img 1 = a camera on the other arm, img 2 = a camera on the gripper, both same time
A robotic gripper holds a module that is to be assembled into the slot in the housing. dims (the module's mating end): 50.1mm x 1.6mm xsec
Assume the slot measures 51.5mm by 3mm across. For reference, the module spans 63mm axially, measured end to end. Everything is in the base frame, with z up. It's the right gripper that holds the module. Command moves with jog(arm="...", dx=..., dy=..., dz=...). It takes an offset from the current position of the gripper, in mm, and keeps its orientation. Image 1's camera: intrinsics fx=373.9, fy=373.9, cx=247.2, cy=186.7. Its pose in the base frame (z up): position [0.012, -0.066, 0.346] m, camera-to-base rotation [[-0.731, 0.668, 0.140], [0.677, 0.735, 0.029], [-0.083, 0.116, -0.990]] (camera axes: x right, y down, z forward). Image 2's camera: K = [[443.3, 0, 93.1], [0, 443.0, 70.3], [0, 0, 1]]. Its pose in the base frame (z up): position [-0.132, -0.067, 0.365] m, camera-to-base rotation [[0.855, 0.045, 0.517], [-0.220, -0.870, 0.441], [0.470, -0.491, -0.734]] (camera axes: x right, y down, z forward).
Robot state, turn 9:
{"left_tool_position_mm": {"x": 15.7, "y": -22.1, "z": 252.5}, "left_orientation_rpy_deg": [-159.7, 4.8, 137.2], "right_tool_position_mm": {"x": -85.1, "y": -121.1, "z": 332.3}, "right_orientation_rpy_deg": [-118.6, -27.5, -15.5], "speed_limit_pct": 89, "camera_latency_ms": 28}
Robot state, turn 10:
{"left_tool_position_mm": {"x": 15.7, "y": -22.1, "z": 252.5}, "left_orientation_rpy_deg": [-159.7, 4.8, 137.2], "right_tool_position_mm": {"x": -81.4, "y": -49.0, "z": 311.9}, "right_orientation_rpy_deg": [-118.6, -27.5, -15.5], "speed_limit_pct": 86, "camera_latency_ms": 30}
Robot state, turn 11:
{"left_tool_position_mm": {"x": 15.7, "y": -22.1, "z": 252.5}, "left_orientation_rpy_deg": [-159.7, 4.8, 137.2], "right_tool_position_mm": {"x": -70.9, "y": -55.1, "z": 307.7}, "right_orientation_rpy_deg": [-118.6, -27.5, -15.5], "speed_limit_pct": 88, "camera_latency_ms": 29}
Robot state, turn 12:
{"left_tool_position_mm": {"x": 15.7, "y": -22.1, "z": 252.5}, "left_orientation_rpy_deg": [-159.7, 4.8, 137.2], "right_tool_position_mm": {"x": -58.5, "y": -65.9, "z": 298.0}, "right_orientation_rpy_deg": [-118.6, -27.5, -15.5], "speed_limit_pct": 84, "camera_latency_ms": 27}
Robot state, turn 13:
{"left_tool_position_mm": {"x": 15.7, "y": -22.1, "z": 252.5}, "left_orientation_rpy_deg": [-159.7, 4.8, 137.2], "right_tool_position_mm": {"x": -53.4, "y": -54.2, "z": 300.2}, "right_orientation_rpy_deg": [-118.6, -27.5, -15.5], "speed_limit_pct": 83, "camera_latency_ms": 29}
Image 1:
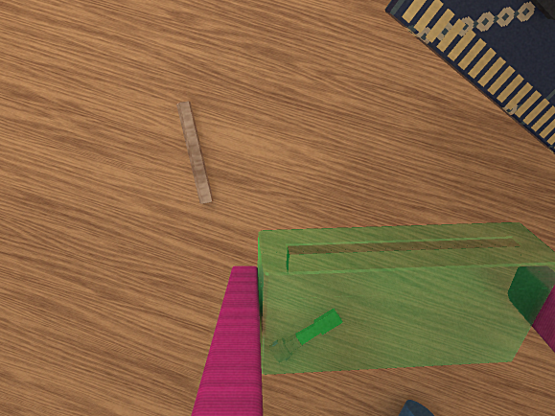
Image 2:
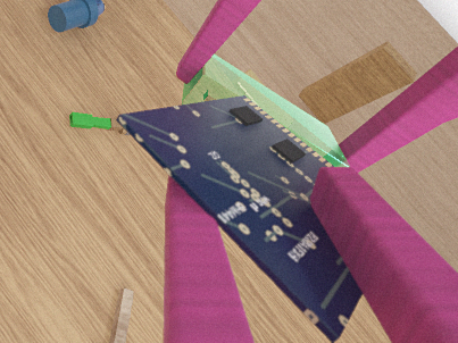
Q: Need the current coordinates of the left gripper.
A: {"x": 15.7, "y": -22.1, "z": 252.5}
